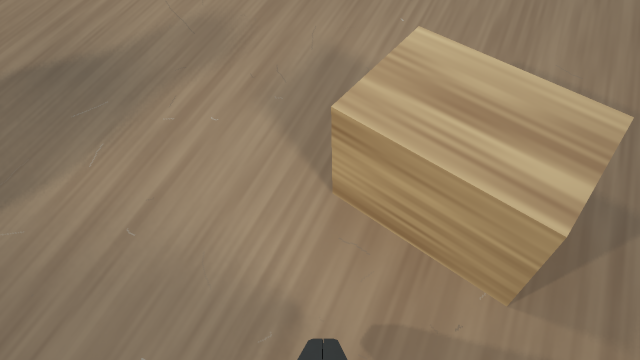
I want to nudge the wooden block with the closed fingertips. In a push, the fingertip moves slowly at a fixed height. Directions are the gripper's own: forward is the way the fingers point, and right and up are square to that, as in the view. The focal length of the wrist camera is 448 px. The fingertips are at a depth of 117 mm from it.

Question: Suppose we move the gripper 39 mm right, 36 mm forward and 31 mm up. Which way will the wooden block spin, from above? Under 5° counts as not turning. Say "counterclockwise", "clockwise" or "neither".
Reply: neither
